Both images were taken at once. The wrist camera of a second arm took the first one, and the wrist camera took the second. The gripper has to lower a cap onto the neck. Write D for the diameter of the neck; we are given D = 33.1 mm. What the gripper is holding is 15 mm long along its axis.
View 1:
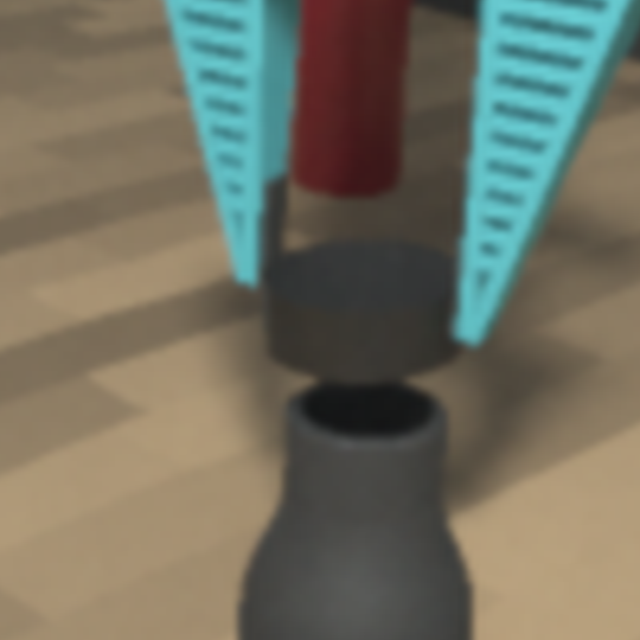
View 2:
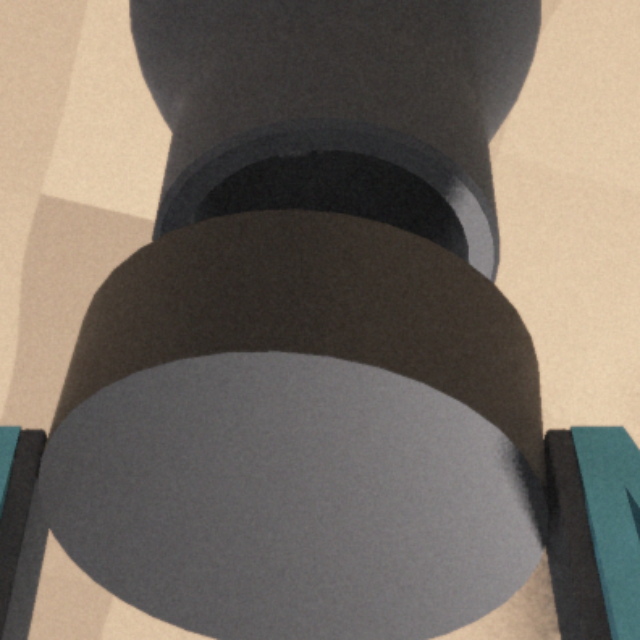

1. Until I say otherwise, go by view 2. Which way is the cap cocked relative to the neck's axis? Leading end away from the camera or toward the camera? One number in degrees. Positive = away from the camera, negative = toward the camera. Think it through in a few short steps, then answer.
Leading end at x=307, y=379
10 mm back along its center line: x=296, y=473
If it were straight, that would be at x=302, y=471
The difference has a component of 1.9 px away from the camera
At about 7.75 px/mm, that's 1.9 / 7.75 = 0.2 mm
Its back end leans asin(0.2 / 10) = 1° that way, so its leading end points toward the camera
Answer: -1

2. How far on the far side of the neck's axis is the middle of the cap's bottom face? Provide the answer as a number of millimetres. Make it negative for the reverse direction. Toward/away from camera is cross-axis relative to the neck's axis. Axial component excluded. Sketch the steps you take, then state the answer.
View 2: leading end at x=307, y=379, neck at x=325, y=263
View 1: leading end at x=364, y=342, neck at x=367, y=408
Let g be the gap along the axis, d the offset away from view 2's camera, and s the offset to the right in view 2
s ≈ -1.2 mm
In view 2 it looks 10.1 mm out along the axis: 0.68 g + 0.74 d + 0.01 s = 10.1
In view 1 it looks 13.0 mm out along the axis: 0.9 g - 0.39 d - 0.19 s = 13.0
Solving: g = 14.4 mm, d = 0.4 mm
Answer: 0.4

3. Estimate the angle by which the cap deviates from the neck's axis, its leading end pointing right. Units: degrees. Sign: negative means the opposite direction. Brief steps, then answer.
Leading end at x=307, y=379
10 mm back along its center line: x=296, y=473
If it were straight, that would be at x=302, y=471
The difference has a component of 6.2 px left
At about 12.39 px/mm, that's 6.2 / 12.39 = 0.5 mm
Its back end leans asin(0.5 / 10) = 3° that way, so its leading end points right
Answer: 3

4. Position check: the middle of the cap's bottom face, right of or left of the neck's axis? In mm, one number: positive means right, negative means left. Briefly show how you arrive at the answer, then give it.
Leading end at x=307, y=379, neck at x=325, y=263
Gap along the axis ≈ 14.4 mm
Pushed straight on, it lands at x=312, y=266
Its miss has a component of 12.7 px left
Scale that way ≈ 10.52 px/mm
Offset = 12.7 / 10.52 = 1.2 mm
Answer: -1.2

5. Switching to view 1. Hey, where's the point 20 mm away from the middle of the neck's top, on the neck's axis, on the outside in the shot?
x=372, y=317

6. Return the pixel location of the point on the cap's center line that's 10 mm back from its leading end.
x=363, y=296

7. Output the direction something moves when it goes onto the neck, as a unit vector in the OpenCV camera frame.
[-0.06, 0.93, 0.37]

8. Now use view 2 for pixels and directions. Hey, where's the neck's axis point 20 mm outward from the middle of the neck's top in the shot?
x=319, y=426

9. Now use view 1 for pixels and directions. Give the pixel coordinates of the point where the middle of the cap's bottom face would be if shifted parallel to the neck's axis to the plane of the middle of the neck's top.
x=361, y=408

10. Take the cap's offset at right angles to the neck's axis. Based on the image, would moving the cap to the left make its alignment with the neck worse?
Yes
